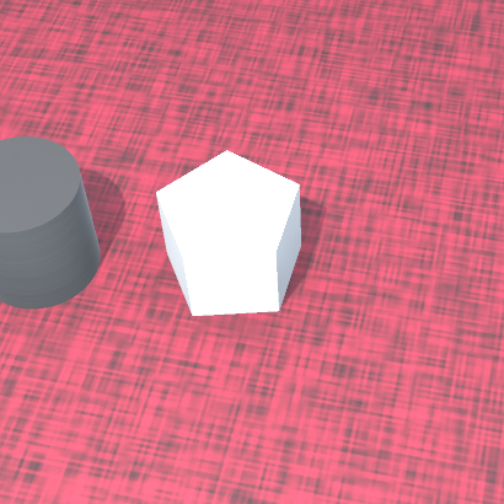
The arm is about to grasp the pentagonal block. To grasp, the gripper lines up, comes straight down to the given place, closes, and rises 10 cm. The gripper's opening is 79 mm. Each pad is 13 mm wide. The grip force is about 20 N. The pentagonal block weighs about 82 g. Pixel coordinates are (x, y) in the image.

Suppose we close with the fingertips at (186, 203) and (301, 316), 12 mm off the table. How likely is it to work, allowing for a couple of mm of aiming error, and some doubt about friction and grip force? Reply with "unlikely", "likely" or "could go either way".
likely
